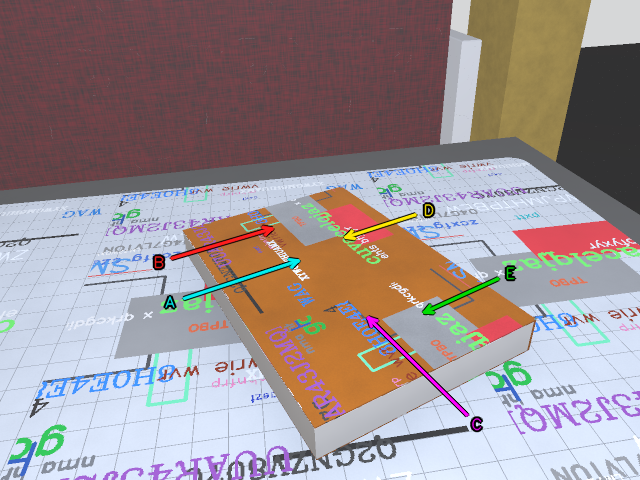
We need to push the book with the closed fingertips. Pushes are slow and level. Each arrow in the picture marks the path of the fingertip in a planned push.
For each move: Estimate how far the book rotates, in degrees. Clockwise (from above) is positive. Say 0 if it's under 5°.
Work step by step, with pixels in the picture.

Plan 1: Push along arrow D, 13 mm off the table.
Center of mass: (332, 282)
Path: (415, 214) to (345, 237)
Looking along the push, its line passes 45 mm right of the center of mass.
Pushing on the right turns it counterclockwise.
Answer: -12
